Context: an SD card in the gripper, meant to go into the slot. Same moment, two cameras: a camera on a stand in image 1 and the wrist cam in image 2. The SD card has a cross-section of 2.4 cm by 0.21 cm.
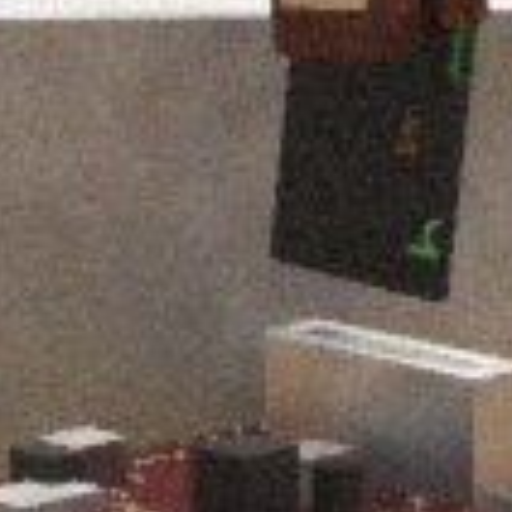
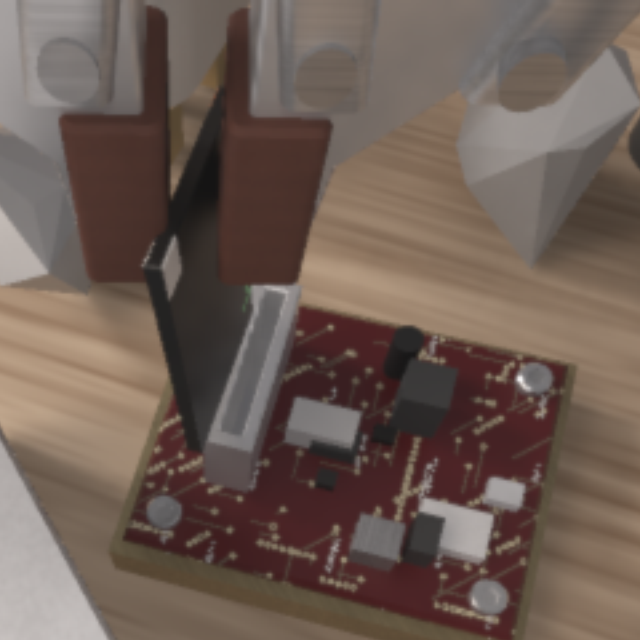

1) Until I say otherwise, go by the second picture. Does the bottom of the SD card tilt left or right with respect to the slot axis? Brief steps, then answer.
Bottom at (221,380)
30 mm back along its center line: (194,190)
If it were straight, that would be at (223,204)
The difference has a component of 30.4 px left
At about 9.86 px/mm, that's 30.4 / 9.86 = 3.1 mm
Its back end leans asin(3.1 / 30) = 6° that way, so its bottom points right
So: right

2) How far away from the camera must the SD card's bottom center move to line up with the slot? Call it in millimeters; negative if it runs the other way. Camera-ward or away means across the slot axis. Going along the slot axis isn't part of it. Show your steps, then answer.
The second picture: bottom at (221,380), slot at (254,359)
The first picture: bottom at (356,280), slot at (393,345)
Let g be the gap along the axis, d the offset away from the second picture's camera, and s the offset to the right in the second picture
s ≈ -4.6 mm
In the second picture it looks -3.0 mm out along the axis: 0.58 g + 0.82 d + 0.03 s = -3.0
In the first picture it looks 6.6 mm out along the axis: 0.98 g - 0.11 d - 0.19 s = 6.6
Solving: g = 5.1 mm, d = -7.1 mm
So: 7.1

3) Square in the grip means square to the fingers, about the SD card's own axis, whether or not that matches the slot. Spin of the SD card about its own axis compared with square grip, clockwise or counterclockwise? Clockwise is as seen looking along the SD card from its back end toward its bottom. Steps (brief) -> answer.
Across its bottom, its midline runs from (214,379) to (228,381)
Square in the fingers, that would run from (214,380) to (228,379)
So it's rolled about 17° clockwise
So: clockwise

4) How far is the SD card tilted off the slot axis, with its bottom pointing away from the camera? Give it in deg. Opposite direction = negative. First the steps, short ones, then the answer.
Bottom at (221,380)
30 mm back along its center line: (194,190)
If it were straight, that would be at (223,204)
The difference has a component of 15.7 px away from the camera
At about 8.13 px/mm, that's 15.7 / 8.13 = 1.9 mm
Its back end leans asin(1.9 / 30) = 4° that way, so its bottom points toward the camera
So: -4

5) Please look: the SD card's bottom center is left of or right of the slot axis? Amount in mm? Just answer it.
left, 4.6 mm

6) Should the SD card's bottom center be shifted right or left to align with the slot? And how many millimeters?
right, 4.6 mm
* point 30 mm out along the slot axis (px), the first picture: (391,53)
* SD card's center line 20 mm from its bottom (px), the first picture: (377,88)
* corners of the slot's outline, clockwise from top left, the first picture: (292,328), (316,323), (497,362), (473,368)
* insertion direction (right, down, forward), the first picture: [0.03, 0.99, 0.16]
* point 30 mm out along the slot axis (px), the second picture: (267,189)
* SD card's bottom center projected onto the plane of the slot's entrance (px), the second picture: (221,400)
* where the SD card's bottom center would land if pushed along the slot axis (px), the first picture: (356,328)
